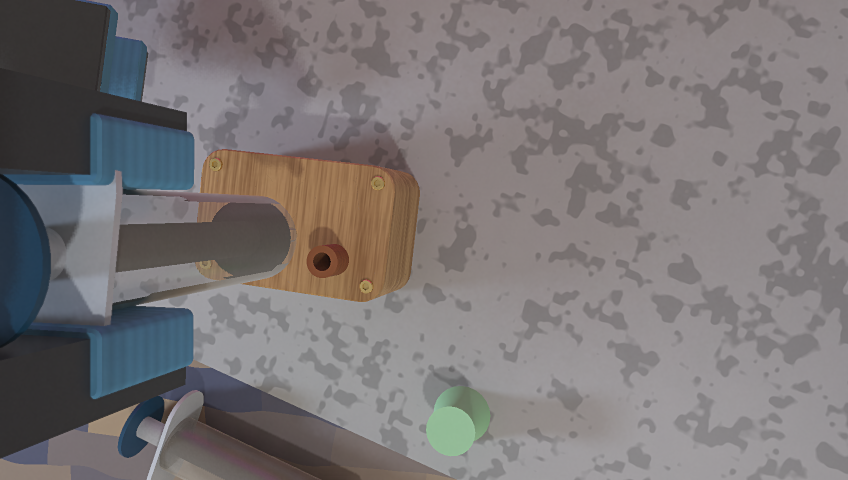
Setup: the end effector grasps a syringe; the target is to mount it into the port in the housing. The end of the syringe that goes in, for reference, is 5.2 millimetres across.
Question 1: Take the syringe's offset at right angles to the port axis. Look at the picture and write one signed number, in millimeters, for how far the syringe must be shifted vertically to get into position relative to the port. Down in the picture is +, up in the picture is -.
+9 mm

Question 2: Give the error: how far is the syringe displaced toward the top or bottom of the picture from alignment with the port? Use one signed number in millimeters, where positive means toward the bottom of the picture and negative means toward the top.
-9 mm

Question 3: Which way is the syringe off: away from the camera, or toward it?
toward

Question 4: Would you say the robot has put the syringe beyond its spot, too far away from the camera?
No
